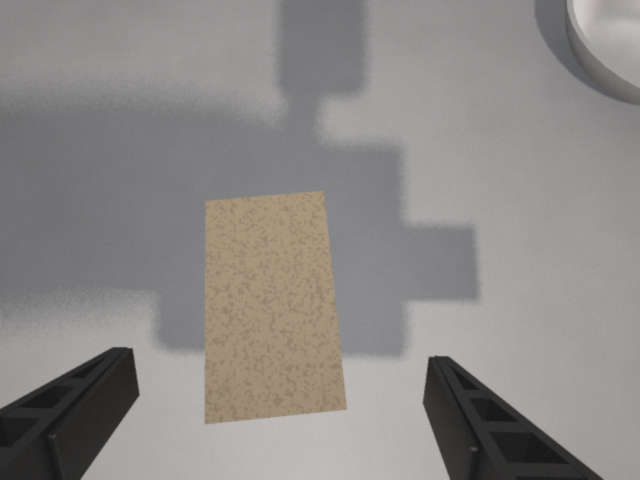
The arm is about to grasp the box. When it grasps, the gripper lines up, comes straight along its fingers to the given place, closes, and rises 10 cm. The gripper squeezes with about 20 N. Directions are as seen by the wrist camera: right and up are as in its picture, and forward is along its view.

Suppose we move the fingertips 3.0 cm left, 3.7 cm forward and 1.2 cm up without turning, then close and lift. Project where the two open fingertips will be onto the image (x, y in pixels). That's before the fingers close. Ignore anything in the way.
(108, 303) and (317, 309)

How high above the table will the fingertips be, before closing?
1.7 cm

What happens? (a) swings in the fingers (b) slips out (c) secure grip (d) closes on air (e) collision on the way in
e

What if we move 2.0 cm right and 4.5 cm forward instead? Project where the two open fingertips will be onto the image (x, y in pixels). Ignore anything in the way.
(243, 330) and (442, 336)

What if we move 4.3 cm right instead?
(291, 371) and (580, 379)

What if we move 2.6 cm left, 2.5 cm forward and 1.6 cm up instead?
(98, 299) and (327, 305)

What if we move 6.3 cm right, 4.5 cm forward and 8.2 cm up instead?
(349, 128) and (548, 133)

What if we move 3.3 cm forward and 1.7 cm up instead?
(183, 292) and (398, 298)
